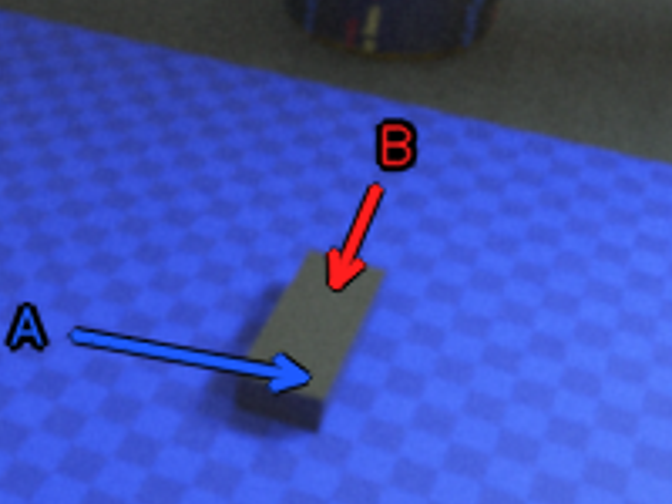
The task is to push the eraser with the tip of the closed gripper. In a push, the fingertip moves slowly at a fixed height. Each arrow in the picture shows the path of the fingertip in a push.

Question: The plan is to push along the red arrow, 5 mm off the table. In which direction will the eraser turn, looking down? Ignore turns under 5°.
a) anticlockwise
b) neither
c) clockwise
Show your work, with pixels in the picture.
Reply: The push goes from (376, 189) to (335, 283).
In the picture, it goes mostly down.
The center of mass is at (313, 336).
The push's line passes through the center of mass.
Pushing down, through the center of mass, slides it with almost no turn.
Answer: b
